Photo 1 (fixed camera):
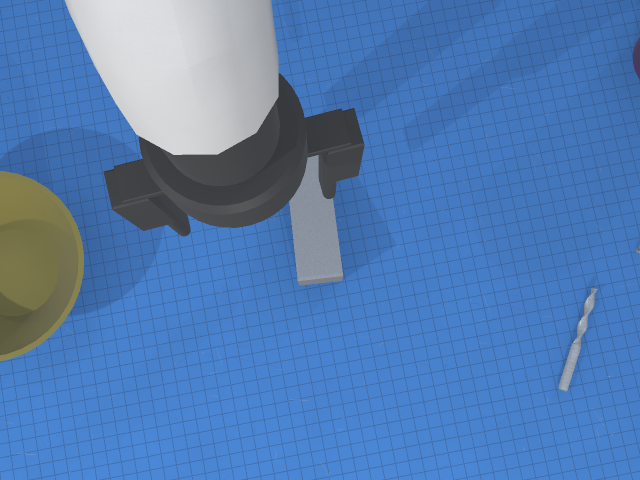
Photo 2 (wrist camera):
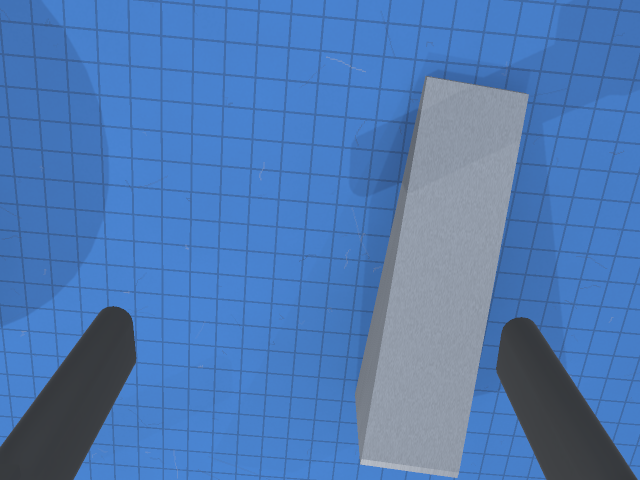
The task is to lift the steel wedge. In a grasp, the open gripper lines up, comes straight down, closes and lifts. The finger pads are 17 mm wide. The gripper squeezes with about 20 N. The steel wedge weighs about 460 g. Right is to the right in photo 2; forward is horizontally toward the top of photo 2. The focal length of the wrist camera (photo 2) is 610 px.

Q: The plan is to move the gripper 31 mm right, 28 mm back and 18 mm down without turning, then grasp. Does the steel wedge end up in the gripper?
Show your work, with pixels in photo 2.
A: Open fingertips: (278, 396) and (582, 404)
Their height above the table: 35 mm
Way in: clear.
Between the pads: nothing. They close 5 mm short of it.
Answer: No.
